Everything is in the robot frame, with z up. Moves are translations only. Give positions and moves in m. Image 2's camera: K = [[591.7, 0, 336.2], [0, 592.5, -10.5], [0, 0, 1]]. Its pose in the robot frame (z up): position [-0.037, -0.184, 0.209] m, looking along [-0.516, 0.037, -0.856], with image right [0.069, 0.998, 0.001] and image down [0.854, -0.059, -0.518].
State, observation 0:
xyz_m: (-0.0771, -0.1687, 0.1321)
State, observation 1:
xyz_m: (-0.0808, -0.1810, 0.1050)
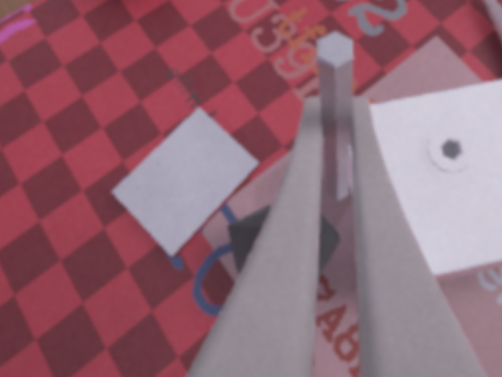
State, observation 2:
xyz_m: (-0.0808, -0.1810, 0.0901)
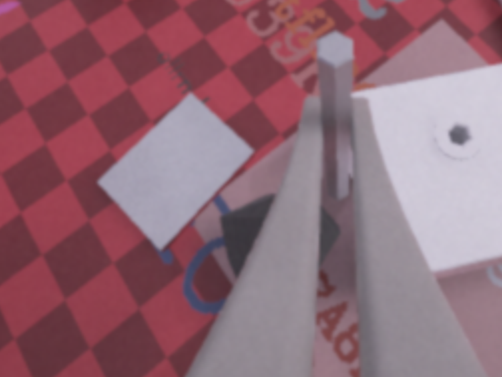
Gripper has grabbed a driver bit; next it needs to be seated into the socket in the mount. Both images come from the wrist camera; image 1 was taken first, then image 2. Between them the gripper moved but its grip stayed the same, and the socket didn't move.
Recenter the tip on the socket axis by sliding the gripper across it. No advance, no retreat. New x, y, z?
(-0.0967, -0.1430, 0.0901)
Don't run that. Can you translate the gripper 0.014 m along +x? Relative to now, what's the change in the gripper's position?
(0.0140, 0.0000, 0.0000)
